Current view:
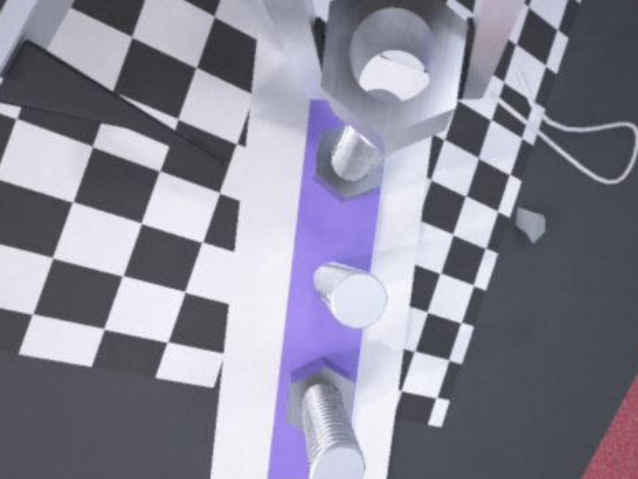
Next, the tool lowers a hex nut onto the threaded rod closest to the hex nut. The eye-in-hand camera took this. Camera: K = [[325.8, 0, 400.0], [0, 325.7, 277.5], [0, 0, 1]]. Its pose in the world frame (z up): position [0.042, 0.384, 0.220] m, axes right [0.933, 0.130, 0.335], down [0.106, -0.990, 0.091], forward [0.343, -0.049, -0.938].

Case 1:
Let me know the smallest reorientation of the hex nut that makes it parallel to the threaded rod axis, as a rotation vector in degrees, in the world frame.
[-4, 19, 0]
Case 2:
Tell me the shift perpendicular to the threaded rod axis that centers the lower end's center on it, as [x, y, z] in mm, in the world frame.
[1.7, -3.3, 0.0]
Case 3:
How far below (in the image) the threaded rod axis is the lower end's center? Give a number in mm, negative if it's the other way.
-3.5
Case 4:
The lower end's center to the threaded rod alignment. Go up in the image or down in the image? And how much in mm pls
down, 3.5 mm
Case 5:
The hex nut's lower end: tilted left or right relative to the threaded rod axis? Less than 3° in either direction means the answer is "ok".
right
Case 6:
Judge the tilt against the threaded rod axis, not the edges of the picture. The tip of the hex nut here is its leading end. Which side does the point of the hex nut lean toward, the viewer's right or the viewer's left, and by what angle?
The viewer's right, 20°
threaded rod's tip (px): (383, 118)
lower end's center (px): (394, 88)
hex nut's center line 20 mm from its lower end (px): (393, 56)
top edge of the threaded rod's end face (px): (383, 90)
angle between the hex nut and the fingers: 31°
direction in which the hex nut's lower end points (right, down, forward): [0.00, -0.12, 0.99]
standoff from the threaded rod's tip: 17.6 mm
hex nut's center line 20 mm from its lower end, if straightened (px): (417, 56)
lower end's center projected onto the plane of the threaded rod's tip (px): (380, 109)
